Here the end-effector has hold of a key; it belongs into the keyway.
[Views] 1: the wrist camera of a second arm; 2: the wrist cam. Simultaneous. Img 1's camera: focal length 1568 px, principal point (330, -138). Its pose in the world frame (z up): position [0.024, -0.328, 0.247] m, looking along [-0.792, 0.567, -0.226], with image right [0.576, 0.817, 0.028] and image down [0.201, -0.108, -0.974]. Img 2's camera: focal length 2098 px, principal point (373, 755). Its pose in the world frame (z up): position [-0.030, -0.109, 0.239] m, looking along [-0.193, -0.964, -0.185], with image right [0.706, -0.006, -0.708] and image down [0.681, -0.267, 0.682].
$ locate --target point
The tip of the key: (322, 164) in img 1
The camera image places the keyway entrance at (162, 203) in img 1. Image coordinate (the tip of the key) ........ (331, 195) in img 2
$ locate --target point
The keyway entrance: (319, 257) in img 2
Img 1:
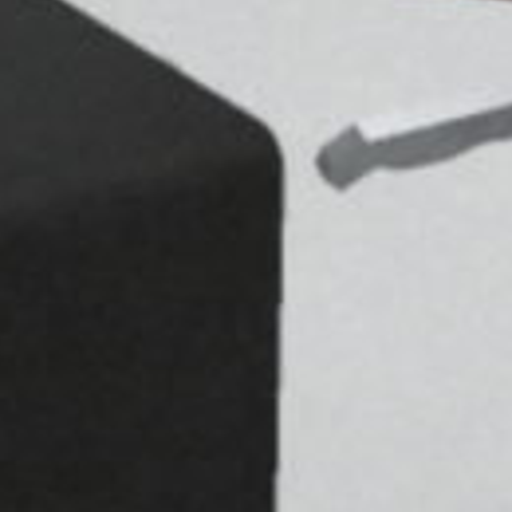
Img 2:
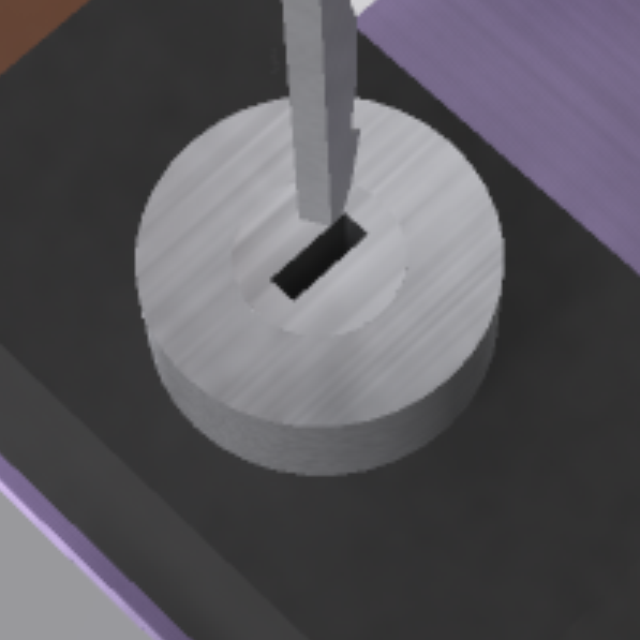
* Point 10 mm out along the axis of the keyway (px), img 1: (253, 179)
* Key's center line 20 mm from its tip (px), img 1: (481, 122)
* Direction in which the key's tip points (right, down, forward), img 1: [-0.82, 0.11, -0.57]
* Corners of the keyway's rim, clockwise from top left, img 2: (269, 279), (344, 212), (368, 234), (293, 301)
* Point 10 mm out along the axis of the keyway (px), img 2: (315, 191)
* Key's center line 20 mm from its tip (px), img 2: (323, 31)
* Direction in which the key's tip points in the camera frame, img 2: [0.01, 0.27, 0.96]
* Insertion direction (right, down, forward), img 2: [0.01, 0.27, 0.96]
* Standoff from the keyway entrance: 15.6 mm
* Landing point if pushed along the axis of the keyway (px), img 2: (335, 297)
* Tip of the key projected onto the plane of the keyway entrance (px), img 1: (181, 201)
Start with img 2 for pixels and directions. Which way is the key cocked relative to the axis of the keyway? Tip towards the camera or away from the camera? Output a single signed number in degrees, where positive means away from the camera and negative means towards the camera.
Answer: 0
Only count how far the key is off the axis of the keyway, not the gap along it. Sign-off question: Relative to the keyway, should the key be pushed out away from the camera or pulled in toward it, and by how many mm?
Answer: Out away from the camera, 3.7 mm
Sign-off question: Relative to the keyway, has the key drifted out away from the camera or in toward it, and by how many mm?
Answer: In toward the camera, 3.7 mm
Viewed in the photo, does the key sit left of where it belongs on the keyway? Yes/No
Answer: No
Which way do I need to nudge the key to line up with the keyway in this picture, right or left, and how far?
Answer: Left, 1.1 mm
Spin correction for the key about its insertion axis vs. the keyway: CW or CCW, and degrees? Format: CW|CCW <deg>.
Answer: CW 30
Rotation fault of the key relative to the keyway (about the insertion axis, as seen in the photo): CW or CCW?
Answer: CCW
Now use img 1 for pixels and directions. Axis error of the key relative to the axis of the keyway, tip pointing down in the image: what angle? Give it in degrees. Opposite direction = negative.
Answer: 0
